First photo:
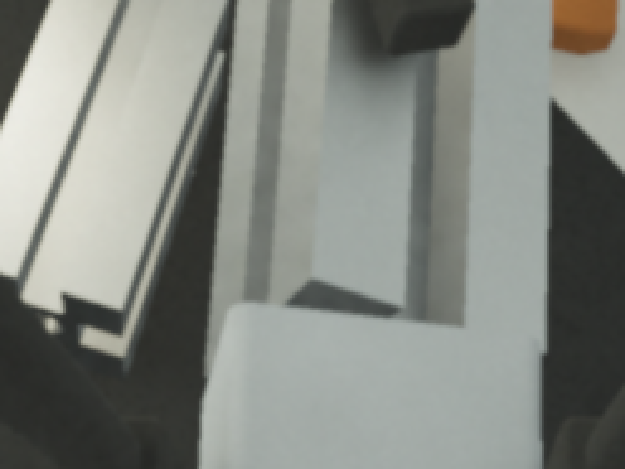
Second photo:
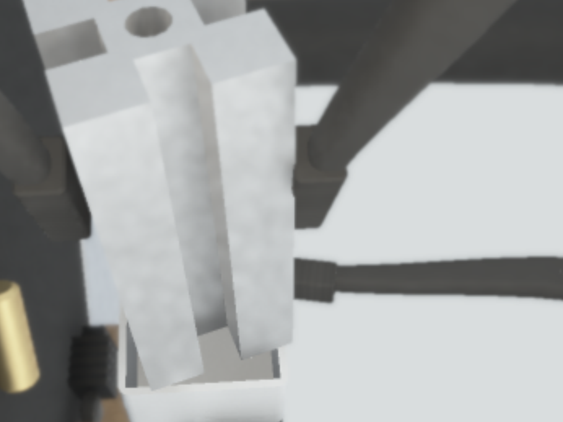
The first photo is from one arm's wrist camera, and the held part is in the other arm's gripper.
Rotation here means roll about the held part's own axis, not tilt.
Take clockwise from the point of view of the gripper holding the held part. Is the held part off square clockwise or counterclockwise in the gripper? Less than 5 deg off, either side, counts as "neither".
counterclockwise
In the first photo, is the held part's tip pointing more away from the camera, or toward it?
toward
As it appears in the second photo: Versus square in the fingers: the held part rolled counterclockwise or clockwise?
counterclockwise
